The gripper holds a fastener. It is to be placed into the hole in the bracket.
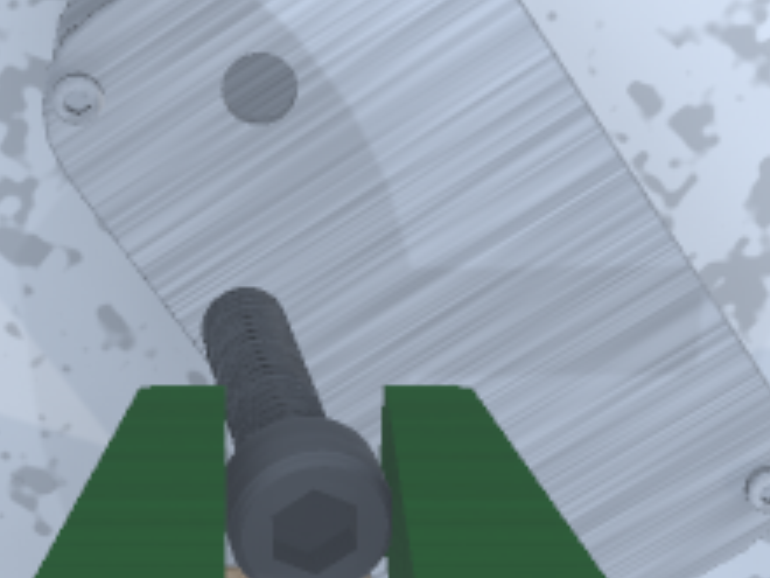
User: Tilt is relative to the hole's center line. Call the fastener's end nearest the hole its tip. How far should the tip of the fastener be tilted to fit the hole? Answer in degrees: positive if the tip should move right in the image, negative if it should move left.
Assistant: +7°
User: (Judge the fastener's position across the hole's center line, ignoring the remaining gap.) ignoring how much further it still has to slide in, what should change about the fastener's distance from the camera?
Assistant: make it closer
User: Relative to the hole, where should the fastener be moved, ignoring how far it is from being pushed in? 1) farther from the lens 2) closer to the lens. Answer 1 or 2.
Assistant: 2
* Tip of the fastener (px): (243, 324)
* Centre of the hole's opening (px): (259, 88)
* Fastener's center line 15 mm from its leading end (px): (282, 438)
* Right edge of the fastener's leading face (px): (285, 318)
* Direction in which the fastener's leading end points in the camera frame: [-0.15, -0.31, 0.94]
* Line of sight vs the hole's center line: 20°
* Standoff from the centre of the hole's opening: 0.0426 m
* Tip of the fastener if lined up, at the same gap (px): (287, 299)
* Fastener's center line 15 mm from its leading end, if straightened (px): (252, 440)
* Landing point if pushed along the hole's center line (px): (226, 108)
